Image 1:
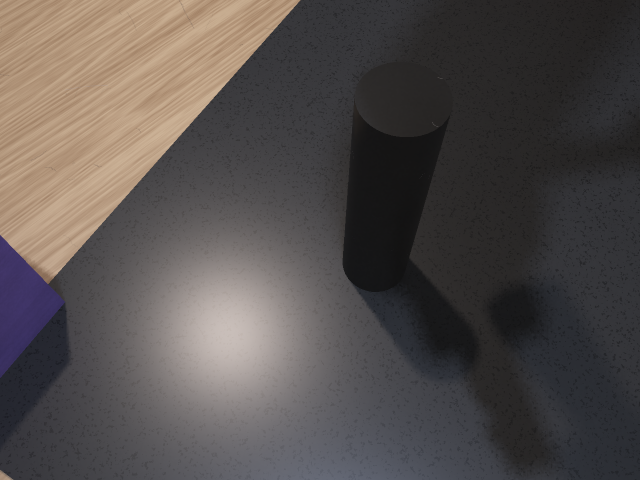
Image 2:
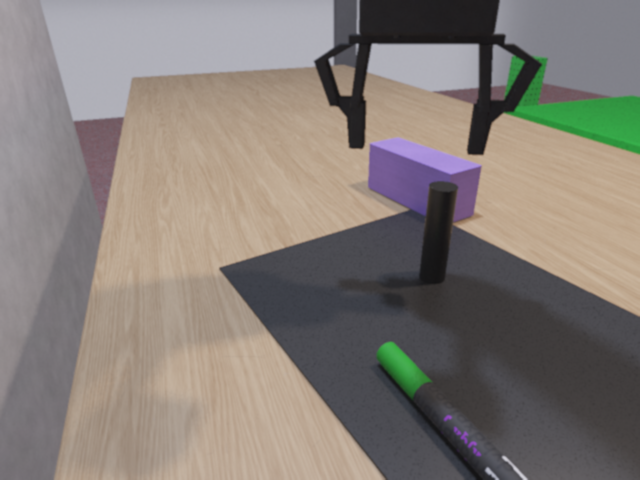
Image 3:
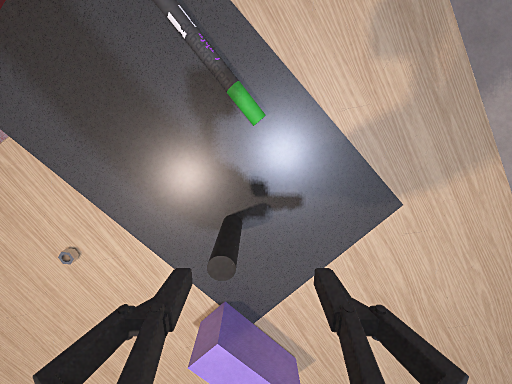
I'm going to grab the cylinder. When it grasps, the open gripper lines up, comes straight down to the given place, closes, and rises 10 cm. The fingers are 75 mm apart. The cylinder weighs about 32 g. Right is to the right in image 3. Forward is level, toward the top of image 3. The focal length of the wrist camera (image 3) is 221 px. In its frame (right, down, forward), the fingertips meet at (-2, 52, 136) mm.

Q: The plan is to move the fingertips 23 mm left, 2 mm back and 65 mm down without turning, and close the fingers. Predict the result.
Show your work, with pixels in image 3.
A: Open fingertips: (186, 232) and (269, 232)
Their height above the table: 56 mm
Way in: clear.
The fingers overlap it by 31 mm from their tips.
They only catch its edge, so the first finger pushes it aside.
Answer: A finger catches its edge, and pushes it aside.
